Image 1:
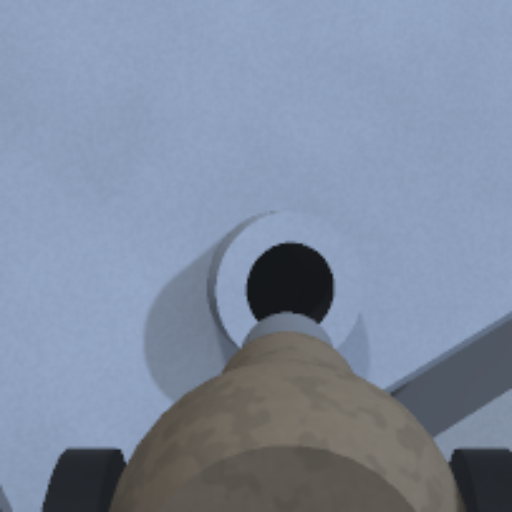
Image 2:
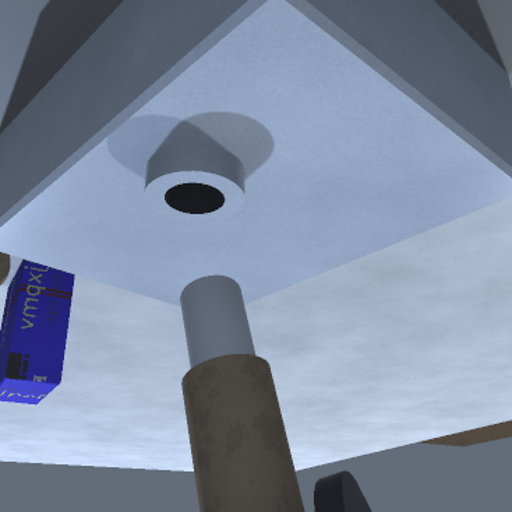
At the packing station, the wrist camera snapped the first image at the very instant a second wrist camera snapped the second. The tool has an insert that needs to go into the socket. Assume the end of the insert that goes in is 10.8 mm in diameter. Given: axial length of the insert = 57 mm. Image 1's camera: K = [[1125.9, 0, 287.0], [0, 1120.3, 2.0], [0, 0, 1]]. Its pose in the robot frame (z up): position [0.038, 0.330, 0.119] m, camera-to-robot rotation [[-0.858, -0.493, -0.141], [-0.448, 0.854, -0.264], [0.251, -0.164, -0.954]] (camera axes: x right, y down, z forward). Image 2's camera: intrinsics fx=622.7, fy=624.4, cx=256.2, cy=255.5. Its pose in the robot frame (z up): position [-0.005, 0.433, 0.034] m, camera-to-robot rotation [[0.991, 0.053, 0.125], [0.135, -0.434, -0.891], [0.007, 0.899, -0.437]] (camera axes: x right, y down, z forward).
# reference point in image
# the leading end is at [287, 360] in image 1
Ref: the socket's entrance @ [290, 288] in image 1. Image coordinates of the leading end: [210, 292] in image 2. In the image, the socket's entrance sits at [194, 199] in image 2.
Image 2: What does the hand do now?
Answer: Swing the insert's rear end 10 degrees left and 13 degrees away from the camera, pivoting on its leading end. Move the insert 3.5 mm left and 8.1 mm away from the camera. Then guide it straight in.
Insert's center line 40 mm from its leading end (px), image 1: [287, 499]
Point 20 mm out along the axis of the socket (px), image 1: [333, 302]
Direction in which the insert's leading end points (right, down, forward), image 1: [0.00, 0.05, 1.00]
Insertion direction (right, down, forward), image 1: [-0.25, 0.16, 0.95]
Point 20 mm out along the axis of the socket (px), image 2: [191, 289]
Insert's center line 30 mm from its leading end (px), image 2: [241, 458]
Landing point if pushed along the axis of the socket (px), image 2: [213, 178]
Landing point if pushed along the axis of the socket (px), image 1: [242, 334]

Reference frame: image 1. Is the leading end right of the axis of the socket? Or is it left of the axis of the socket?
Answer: Left

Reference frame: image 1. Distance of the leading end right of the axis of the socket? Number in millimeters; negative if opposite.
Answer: -6.6
